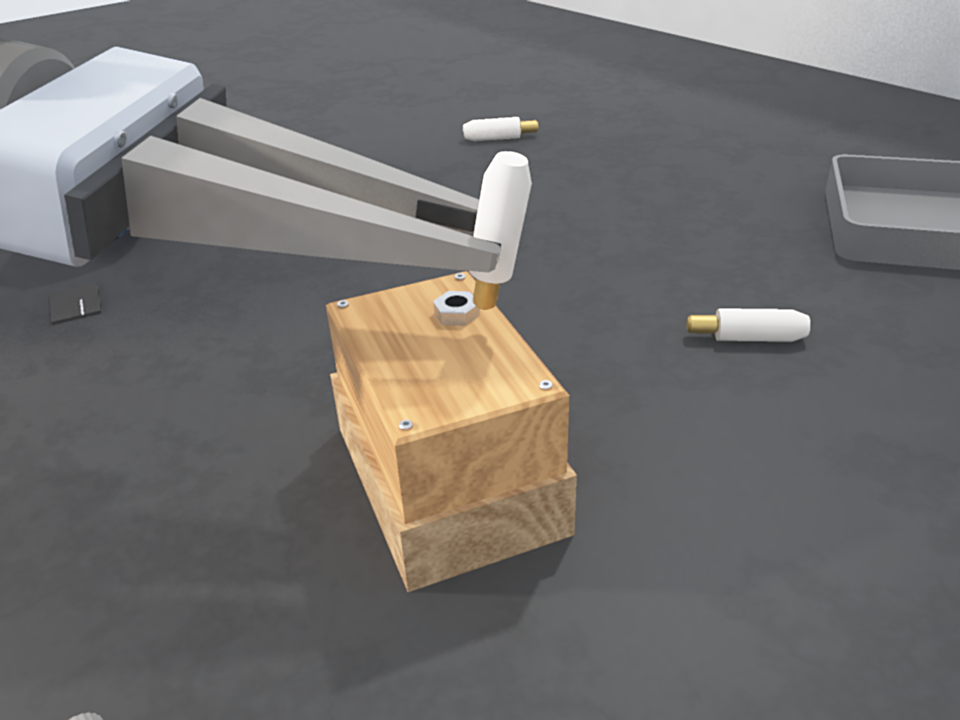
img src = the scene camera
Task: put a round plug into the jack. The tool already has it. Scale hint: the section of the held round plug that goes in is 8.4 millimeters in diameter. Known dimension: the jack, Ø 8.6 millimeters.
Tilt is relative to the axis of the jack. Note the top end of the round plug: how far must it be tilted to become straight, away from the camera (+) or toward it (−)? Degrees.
3°

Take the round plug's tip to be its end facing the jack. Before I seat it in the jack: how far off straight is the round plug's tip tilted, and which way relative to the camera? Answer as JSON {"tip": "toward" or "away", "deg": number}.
{"tip": "away", "deg": 3}

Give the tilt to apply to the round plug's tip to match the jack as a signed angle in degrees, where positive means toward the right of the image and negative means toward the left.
+11°

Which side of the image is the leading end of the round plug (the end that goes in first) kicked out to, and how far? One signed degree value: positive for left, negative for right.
11°

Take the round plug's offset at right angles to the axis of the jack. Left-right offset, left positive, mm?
-10 mm

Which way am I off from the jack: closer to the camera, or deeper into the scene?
Closer to the camera.

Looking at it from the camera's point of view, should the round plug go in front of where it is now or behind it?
behind

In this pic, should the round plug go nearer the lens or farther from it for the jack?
Farther
